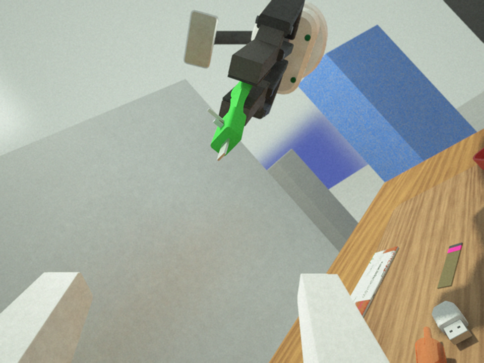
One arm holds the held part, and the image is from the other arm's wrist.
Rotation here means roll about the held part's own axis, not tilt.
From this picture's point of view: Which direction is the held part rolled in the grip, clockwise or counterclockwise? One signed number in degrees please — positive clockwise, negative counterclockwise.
27
